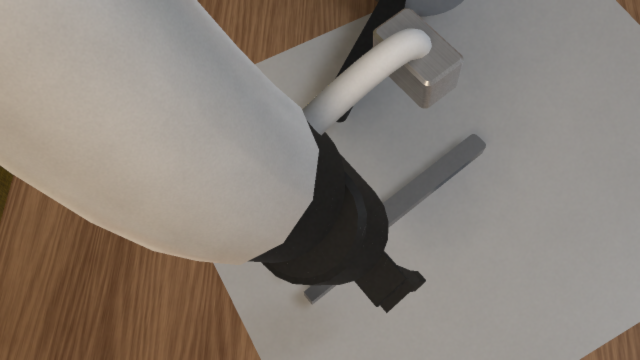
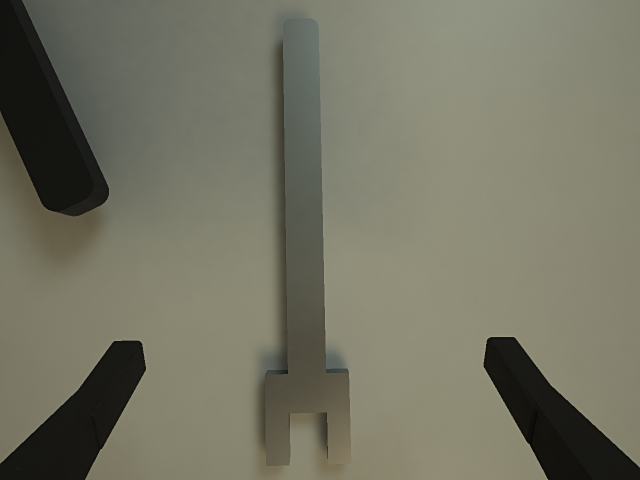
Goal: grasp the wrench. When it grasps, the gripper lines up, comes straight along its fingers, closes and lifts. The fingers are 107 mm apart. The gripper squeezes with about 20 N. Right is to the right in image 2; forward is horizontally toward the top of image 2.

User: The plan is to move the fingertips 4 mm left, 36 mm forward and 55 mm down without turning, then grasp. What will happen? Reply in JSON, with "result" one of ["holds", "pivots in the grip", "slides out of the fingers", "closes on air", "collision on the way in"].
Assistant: {"result": "holds"}

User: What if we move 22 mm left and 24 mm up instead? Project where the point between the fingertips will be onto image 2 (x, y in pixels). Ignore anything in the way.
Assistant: (229, 369)

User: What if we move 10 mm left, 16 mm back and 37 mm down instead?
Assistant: (288, 380)

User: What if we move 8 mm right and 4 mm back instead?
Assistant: (341, 365)

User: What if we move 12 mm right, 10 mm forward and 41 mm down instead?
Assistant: (346, 312)

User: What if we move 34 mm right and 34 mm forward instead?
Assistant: (422, 245)

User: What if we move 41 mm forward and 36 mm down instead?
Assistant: (315, 234)

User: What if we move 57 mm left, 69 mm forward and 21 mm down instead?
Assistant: (161, 157)

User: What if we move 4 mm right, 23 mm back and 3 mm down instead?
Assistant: (327, 426)
